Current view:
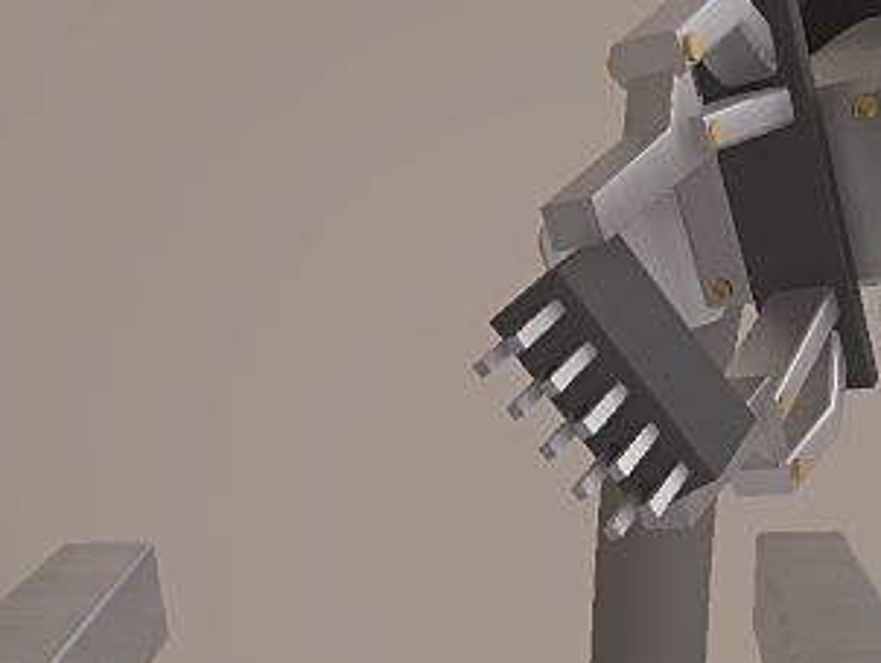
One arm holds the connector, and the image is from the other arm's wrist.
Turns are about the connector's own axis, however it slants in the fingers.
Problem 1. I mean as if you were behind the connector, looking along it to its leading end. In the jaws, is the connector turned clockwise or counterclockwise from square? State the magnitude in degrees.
22° clockwise

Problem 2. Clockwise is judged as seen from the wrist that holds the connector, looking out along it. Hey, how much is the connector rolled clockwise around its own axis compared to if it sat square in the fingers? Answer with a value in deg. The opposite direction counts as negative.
22

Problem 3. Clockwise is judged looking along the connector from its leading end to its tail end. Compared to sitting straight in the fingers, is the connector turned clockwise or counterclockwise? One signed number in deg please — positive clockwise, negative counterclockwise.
-22

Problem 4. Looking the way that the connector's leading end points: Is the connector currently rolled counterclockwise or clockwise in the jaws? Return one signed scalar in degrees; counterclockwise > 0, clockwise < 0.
-22
